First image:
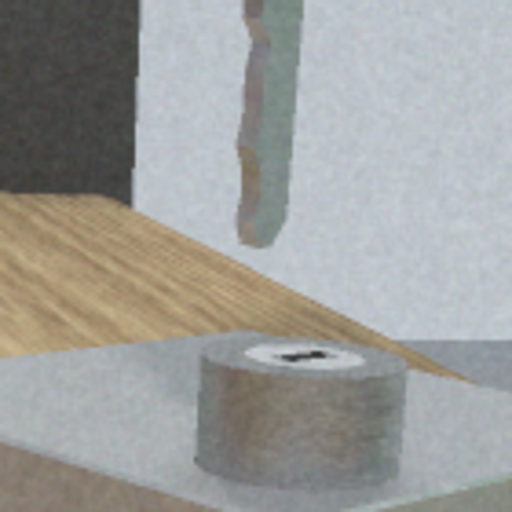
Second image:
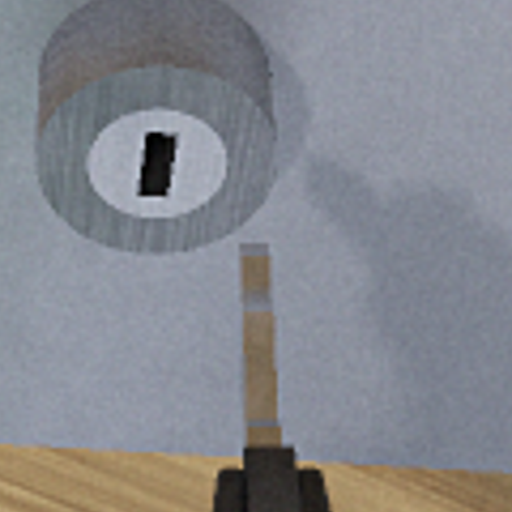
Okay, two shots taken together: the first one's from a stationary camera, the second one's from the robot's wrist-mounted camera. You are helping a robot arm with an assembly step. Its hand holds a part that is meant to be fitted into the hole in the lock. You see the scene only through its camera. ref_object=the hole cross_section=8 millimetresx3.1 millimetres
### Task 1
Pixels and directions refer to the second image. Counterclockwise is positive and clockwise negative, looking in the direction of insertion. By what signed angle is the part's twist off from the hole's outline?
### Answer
+7.1°

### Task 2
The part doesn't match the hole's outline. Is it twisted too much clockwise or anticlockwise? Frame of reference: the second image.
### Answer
anticlockwise

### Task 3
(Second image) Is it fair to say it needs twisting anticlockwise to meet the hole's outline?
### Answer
No

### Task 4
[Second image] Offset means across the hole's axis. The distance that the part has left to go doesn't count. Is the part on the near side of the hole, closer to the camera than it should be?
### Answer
No

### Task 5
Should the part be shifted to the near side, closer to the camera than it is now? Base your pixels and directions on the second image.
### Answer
Yes

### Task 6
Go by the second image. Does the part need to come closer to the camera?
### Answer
Yes.

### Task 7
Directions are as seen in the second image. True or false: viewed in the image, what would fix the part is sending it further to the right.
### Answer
False

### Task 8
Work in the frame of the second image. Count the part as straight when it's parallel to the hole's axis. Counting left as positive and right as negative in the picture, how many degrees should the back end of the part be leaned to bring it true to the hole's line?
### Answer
-1.8°
